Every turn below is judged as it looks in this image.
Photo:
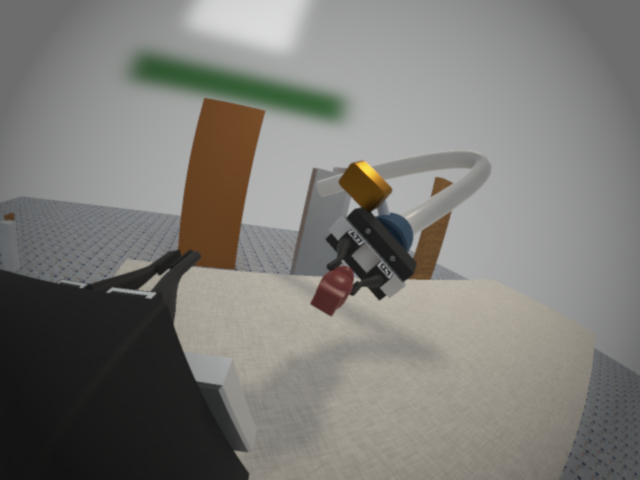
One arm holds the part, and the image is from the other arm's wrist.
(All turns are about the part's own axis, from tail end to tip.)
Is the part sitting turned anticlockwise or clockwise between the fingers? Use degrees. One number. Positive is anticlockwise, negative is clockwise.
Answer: 19
